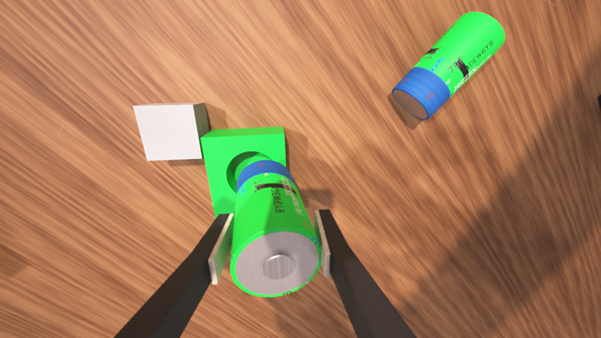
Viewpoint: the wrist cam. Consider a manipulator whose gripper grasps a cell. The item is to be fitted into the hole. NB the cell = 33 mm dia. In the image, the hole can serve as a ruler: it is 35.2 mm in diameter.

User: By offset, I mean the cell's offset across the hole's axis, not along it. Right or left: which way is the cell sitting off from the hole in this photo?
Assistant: right
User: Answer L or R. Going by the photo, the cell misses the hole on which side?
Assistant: R
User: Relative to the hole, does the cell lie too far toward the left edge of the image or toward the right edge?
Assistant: It lies too far toward the right edge.
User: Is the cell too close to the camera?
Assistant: Yes.
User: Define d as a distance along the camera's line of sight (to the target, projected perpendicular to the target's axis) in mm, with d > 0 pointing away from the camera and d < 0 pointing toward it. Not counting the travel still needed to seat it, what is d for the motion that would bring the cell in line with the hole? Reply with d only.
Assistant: 3.9
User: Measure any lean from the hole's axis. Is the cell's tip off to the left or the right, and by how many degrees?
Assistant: The left, 7.4°
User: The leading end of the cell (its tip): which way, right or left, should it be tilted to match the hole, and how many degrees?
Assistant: Right, 7.4°
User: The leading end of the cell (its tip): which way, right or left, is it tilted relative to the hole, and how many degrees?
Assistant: Left, 7.4°
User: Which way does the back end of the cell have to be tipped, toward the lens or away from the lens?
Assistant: Toward the lens
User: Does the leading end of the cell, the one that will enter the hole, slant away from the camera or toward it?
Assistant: toward
